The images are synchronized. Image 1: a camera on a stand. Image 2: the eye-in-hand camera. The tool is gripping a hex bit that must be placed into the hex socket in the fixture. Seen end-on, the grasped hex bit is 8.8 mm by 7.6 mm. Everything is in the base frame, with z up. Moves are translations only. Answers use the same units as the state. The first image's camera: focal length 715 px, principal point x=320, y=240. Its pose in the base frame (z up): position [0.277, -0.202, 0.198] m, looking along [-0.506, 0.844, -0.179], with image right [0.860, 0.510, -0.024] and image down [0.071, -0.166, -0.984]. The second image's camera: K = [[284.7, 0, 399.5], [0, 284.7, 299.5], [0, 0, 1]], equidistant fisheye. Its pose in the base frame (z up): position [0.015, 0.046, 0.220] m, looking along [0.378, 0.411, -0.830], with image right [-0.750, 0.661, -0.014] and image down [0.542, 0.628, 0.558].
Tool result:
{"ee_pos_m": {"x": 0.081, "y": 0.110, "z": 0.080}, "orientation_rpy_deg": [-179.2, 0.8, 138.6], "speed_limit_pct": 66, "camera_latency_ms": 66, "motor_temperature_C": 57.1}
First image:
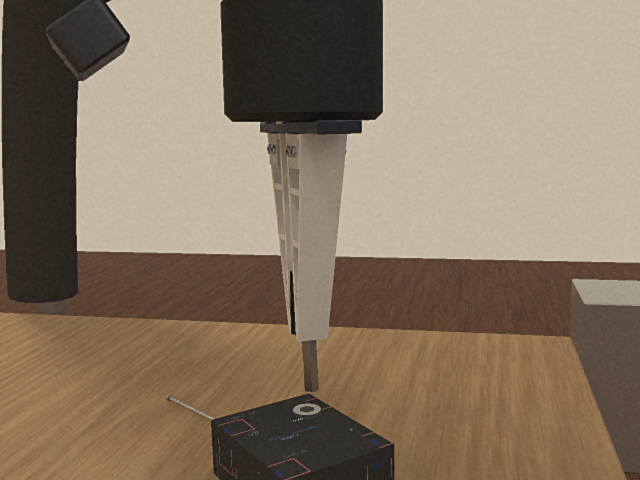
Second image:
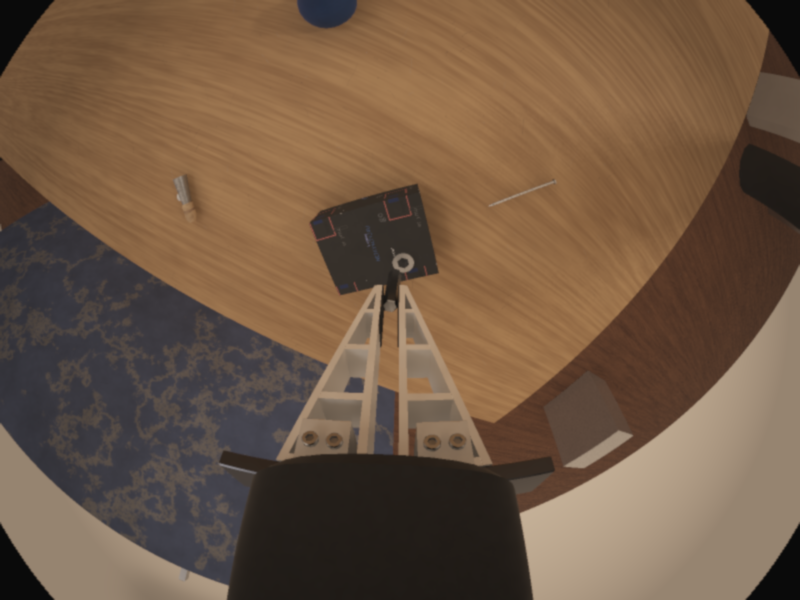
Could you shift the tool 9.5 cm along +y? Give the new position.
{"x": 0.081, "y": 0.205, "z": 0.080}
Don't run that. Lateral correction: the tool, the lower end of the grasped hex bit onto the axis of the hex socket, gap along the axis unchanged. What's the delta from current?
{"x": -0.005, "y": 0.003, "z": 0.000}
